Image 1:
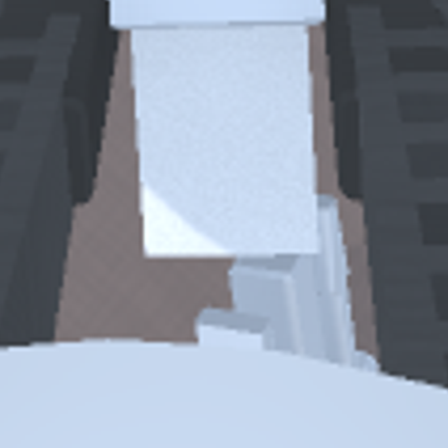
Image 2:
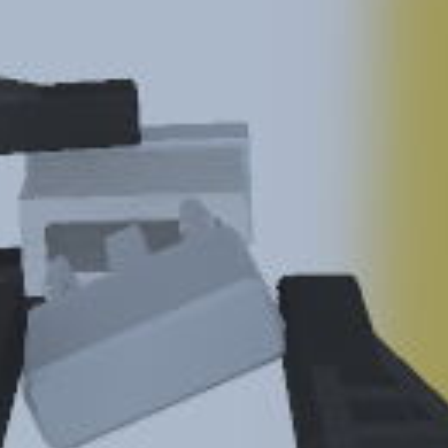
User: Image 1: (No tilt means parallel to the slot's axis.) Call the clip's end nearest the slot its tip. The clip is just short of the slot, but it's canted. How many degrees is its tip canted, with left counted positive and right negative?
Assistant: +4.7°
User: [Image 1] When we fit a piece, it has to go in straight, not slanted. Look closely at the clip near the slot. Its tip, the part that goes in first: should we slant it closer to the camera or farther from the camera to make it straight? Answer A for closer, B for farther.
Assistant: B
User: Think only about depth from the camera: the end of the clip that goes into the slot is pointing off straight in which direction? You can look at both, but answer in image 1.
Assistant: Toward the camera
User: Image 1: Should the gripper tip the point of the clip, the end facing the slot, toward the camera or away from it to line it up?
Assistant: Away from it
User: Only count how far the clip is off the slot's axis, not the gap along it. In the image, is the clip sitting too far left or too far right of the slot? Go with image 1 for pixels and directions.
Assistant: Right
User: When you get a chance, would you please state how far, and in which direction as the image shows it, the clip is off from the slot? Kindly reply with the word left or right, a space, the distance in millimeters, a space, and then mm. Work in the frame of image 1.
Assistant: right 3 mm
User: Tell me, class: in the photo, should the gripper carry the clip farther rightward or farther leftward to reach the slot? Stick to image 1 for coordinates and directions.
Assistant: It should carry it farther leftward.
